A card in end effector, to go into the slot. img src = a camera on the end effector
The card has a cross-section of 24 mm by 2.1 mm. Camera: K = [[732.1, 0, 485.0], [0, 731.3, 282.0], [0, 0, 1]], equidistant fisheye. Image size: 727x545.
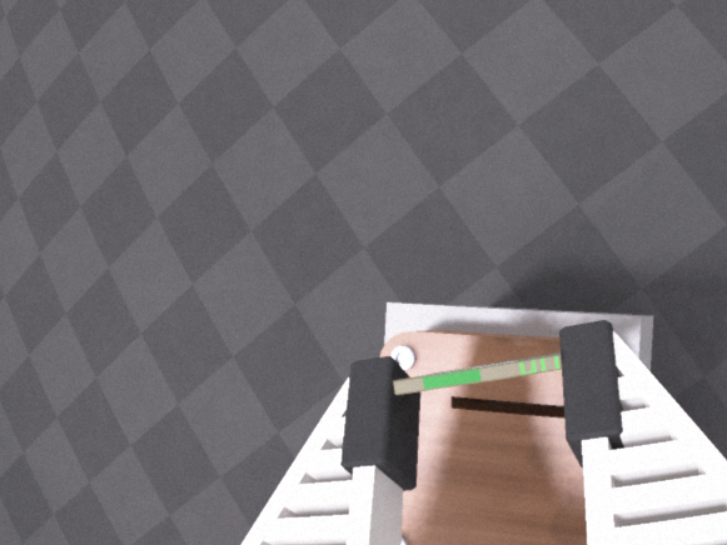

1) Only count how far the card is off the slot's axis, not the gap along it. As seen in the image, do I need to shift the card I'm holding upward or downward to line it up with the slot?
downward

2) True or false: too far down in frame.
False

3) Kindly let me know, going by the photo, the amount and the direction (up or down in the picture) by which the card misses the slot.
Up, 8 mm

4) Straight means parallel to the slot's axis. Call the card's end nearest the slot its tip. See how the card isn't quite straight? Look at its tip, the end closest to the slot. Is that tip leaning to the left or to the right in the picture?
Left

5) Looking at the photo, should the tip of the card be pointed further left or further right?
It should be pointed further right.

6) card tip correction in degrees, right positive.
7

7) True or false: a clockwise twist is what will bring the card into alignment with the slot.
True

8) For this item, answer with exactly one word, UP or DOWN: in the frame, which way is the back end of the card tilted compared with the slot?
UP

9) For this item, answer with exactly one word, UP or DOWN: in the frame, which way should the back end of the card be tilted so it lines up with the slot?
DOWN

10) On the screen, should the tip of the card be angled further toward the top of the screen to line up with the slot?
Yes
